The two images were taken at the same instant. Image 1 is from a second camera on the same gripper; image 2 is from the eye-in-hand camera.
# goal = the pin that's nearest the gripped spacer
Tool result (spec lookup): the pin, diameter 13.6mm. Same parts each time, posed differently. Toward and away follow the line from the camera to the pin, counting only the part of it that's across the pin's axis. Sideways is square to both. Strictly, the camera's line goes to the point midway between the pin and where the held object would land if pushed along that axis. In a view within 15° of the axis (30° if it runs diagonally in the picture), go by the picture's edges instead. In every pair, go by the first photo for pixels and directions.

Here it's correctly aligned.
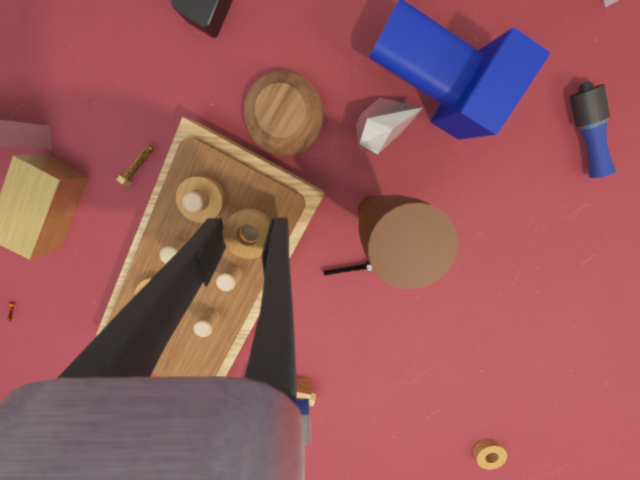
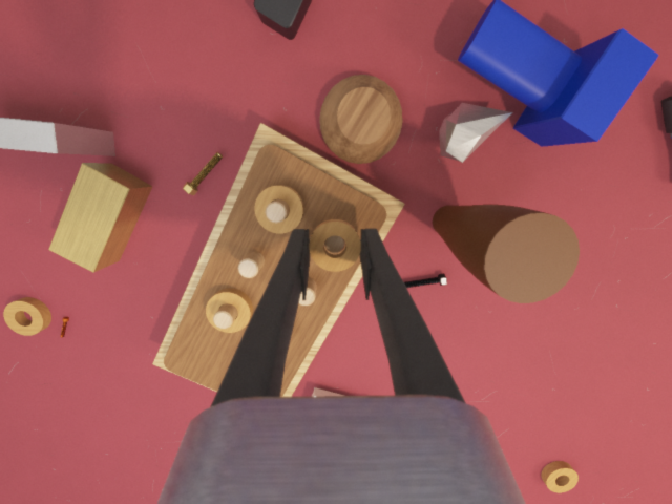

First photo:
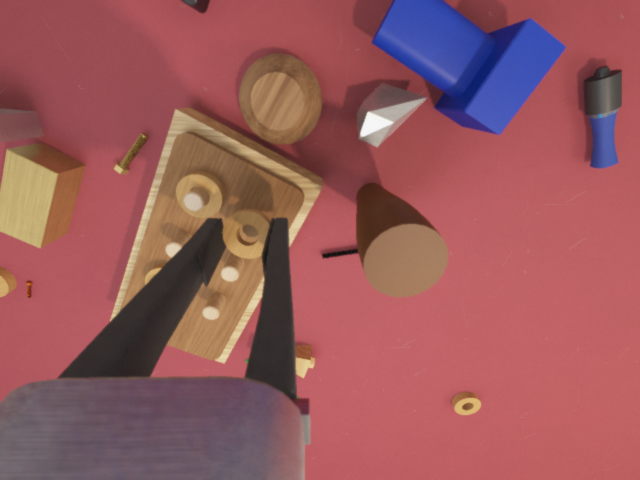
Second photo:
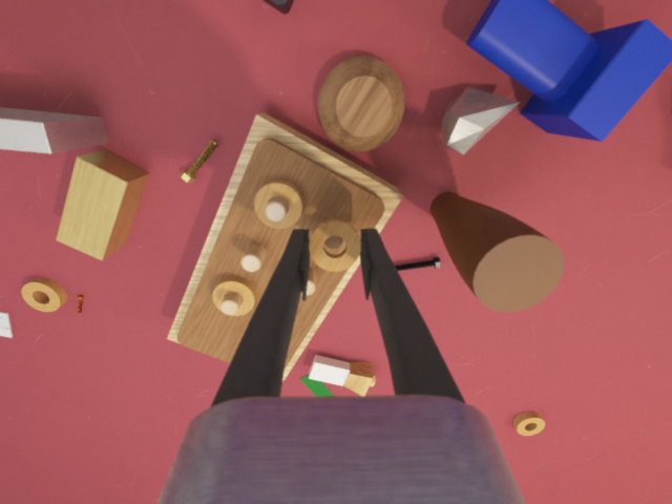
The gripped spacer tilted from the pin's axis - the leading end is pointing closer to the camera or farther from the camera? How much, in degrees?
farther, 10 degrees
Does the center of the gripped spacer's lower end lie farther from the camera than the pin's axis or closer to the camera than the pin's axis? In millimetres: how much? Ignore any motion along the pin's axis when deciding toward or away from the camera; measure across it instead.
closer, 1.7 mm
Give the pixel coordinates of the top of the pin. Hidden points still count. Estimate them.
[251, 229]
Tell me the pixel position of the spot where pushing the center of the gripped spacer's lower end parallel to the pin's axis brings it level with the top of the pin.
[252, 227]

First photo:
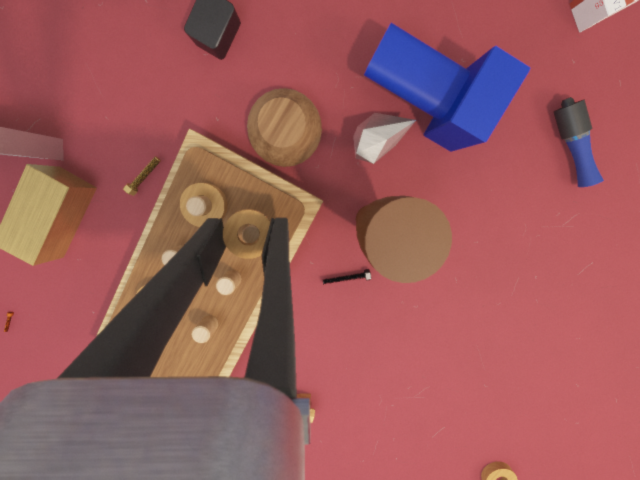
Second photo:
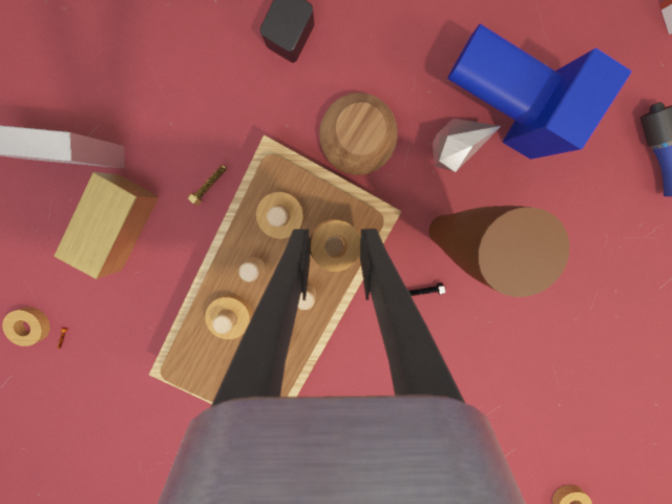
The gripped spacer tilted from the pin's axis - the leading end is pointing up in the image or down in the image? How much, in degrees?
up, 1 degree
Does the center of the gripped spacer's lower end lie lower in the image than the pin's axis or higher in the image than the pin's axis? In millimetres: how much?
higher, 2.6 mm
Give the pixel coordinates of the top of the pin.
[251, 235]
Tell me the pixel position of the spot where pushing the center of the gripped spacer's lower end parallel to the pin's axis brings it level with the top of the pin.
[250, 231]
